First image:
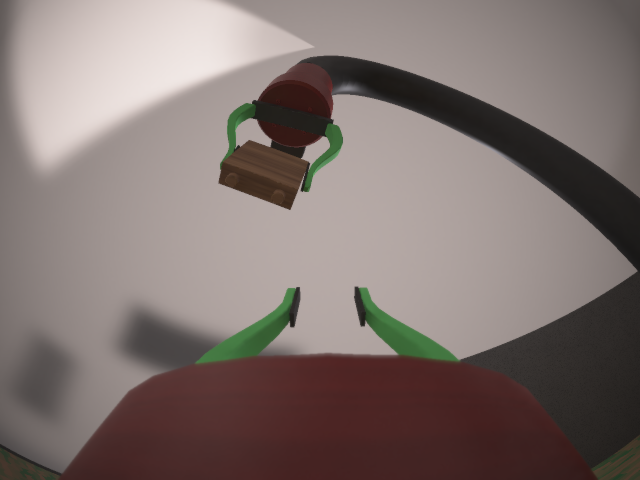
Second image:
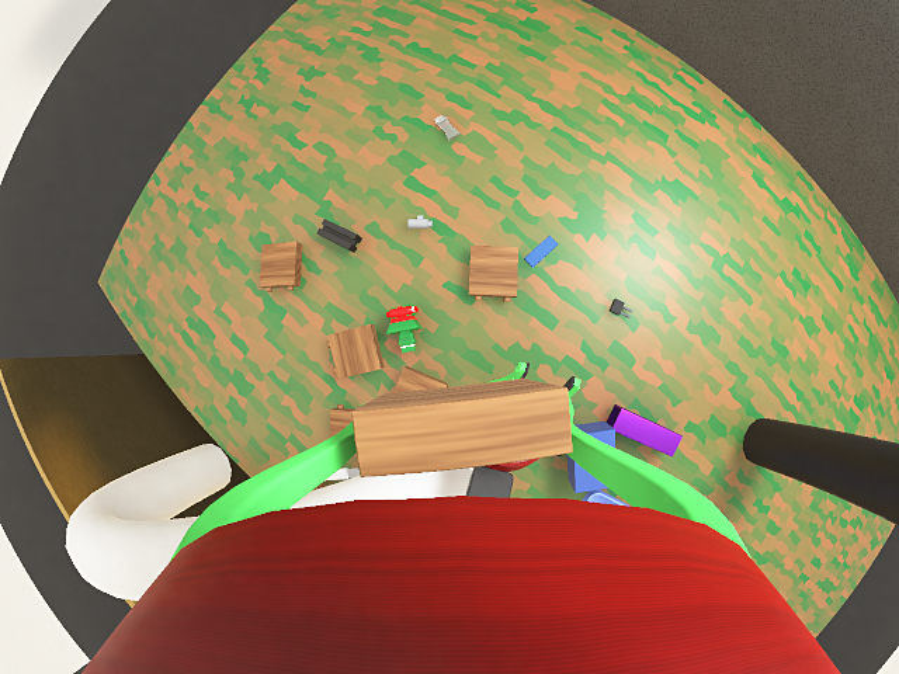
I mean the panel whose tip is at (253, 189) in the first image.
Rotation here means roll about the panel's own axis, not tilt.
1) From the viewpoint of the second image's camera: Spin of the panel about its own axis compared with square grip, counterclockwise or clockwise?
counterclockwise
